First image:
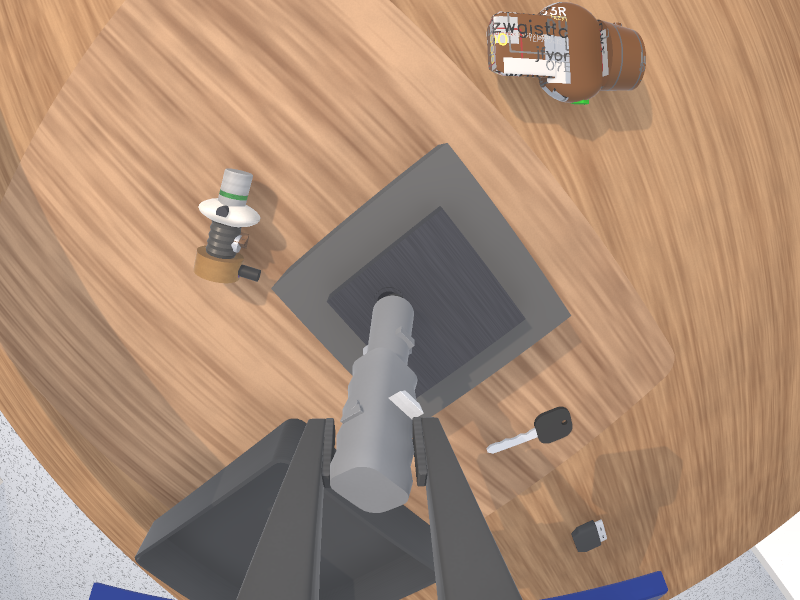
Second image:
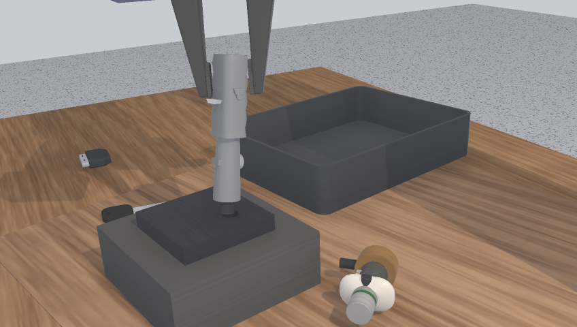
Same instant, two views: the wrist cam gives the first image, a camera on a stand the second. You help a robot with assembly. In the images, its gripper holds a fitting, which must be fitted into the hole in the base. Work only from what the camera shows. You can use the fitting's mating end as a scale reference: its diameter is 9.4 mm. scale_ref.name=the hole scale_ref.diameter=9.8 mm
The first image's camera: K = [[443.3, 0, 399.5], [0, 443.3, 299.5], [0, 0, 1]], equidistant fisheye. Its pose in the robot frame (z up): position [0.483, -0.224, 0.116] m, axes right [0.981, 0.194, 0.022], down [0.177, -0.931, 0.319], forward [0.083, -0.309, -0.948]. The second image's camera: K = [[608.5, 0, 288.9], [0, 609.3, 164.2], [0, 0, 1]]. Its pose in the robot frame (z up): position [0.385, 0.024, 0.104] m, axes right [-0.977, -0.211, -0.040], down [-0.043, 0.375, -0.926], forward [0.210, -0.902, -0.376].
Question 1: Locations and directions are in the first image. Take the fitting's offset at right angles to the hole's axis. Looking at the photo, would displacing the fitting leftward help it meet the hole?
Yes

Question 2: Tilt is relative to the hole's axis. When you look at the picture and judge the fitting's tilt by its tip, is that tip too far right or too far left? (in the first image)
The tip is too far right.

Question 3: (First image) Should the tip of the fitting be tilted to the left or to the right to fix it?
The tip should be tilted to the left.

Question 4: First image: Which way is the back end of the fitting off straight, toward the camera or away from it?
Away from the camera, by 11.2°.

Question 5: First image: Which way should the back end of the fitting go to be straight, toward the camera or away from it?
Toward the camera, by 11.2°.
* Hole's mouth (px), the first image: [388, 302]
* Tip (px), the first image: [394, 303]
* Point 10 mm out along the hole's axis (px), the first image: [388, 311]
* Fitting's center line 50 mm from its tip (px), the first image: [383, 383]
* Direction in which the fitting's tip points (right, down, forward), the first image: [0.06, -0.50, 0.87]
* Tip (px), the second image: [226, 212]
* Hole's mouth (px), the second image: [230, 213]
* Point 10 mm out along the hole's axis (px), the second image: [229, 198]
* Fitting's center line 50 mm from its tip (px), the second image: [228, 128]
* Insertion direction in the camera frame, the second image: [0.04, 0.93, 0.38]
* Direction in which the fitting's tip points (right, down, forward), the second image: [-0.04, 0.98, 0.19]
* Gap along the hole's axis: 1.0 mm
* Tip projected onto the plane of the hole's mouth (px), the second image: [226, 214]
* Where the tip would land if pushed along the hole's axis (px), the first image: [394, 302]
